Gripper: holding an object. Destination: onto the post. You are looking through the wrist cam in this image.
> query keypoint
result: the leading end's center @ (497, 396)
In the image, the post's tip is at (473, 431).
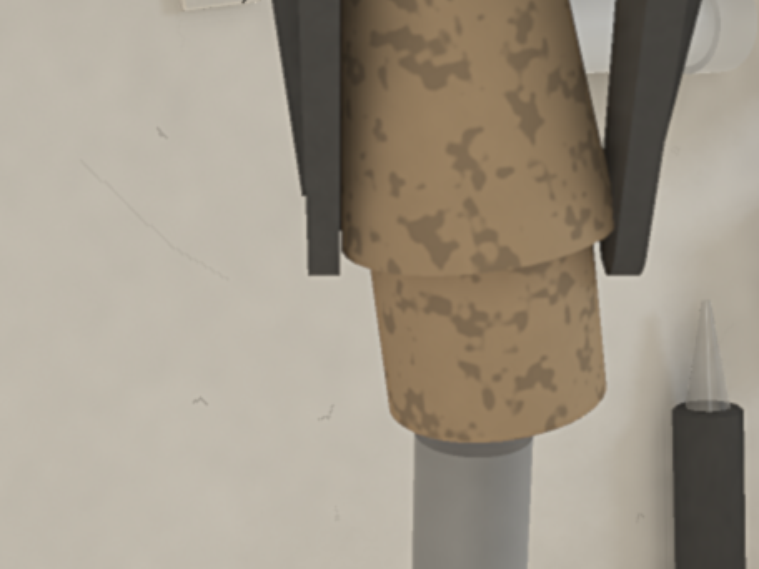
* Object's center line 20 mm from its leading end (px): (474, 194)
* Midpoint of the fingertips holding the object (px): (471, 266)
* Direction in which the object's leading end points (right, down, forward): [0.13, 0.95, 0.29]
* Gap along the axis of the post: 7.5 mm
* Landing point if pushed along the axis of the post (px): (494, 468)
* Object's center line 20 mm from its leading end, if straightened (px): (504, 193)
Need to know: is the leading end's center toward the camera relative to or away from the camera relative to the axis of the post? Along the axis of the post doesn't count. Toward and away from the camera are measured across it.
Toward
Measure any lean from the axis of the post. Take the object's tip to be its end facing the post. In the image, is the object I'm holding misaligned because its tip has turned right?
Yes
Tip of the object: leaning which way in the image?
Right
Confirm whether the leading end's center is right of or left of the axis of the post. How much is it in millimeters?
2.2 mm right
